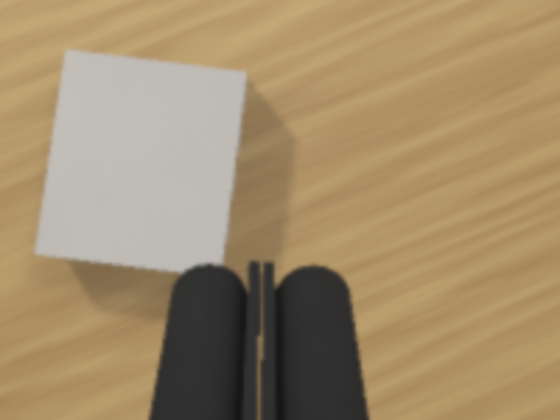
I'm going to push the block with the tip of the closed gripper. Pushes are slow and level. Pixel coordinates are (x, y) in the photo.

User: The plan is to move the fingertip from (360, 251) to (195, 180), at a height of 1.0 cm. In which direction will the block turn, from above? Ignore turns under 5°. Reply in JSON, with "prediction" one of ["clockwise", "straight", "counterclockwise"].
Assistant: {"prediction": "straight"}
